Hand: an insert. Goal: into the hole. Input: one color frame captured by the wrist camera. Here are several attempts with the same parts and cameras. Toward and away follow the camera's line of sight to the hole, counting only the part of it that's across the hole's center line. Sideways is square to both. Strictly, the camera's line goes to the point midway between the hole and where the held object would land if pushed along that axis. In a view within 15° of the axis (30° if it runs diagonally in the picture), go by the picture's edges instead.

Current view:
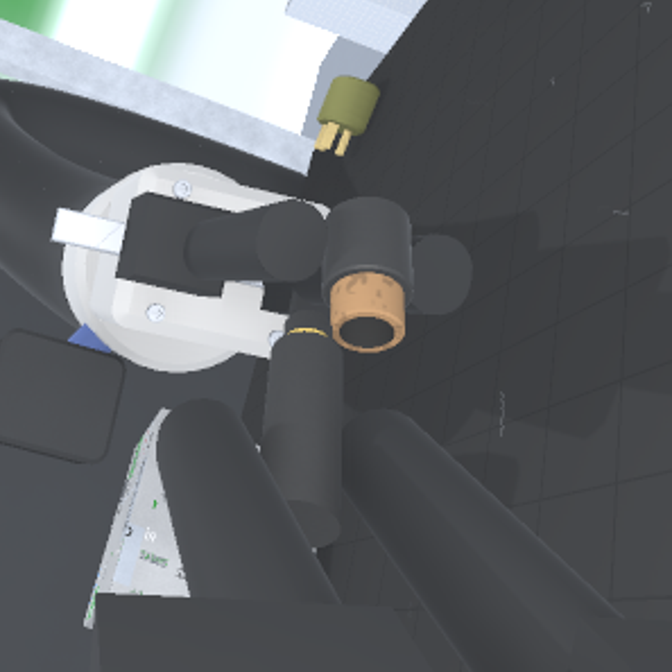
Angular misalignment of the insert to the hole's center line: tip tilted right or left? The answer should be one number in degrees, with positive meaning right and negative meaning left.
0
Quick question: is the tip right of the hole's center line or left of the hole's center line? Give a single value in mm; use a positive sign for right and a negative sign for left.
-8.9
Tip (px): (308, 325)

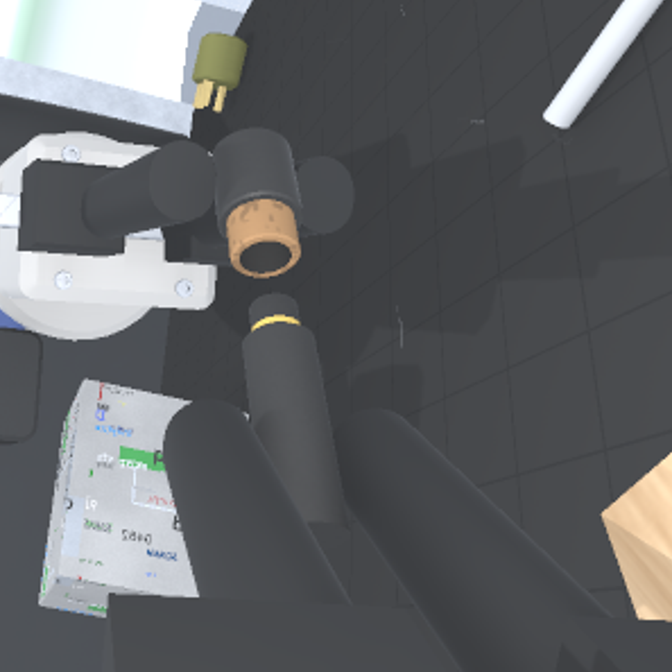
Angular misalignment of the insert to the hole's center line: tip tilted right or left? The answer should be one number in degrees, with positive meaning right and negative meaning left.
0
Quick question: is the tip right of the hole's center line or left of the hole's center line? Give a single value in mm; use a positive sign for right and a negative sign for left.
0.0
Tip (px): (272, 306)

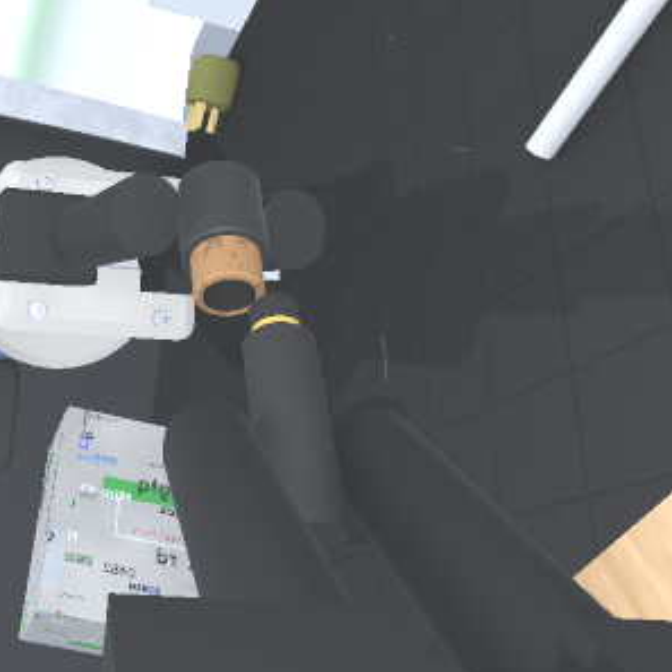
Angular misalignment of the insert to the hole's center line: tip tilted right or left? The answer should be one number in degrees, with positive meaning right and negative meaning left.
0
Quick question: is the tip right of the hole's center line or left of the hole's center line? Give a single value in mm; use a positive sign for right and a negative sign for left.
6.5
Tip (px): (272, 306)

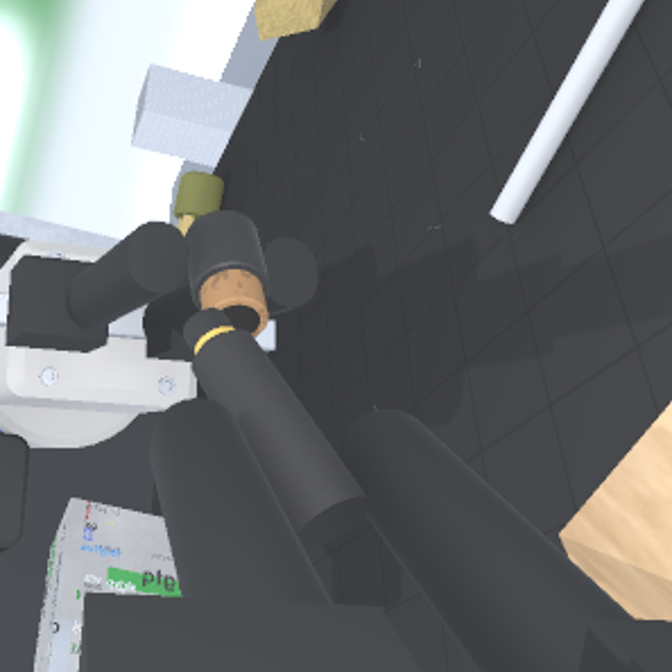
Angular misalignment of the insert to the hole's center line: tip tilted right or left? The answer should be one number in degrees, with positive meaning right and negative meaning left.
-20
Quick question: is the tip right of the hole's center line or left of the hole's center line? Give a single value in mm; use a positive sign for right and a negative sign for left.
-5.5
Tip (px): (203, 324)

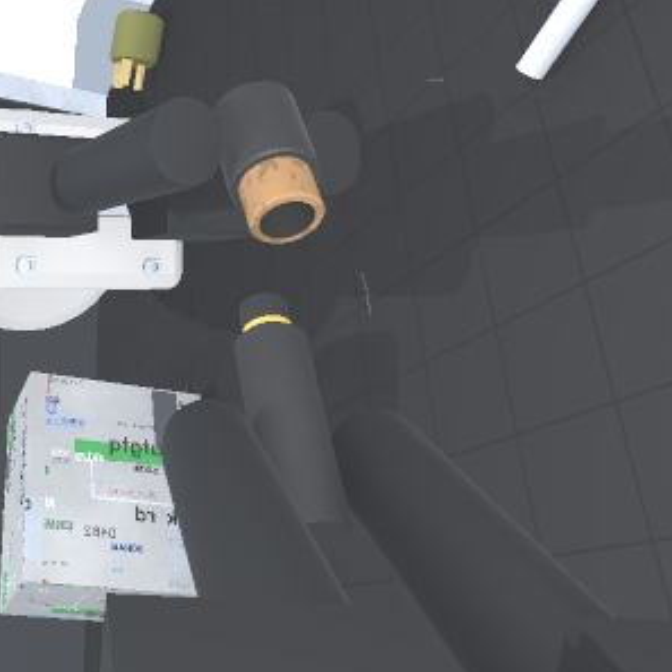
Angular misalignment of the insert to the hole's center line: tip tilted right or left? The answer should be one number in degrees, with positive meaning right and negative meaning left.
3
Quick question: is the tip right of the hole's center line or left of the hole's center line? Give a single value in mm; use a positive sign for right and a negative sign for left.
-7.3
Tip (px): (262, 306)

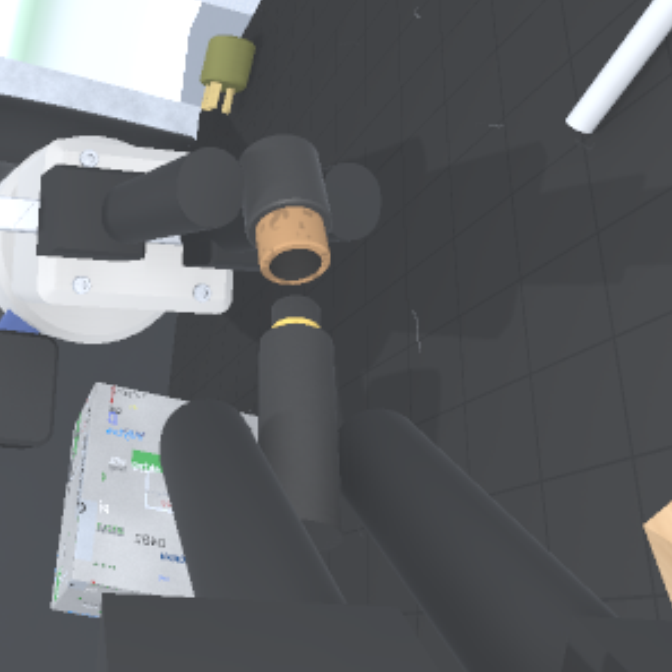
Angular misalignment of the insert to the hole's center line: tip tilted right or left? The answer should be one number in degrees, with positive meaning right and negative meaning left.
7
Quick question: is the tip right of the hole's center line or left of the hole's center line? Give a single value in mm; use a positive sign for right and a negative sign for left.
-1.2
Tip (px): (295, 309)
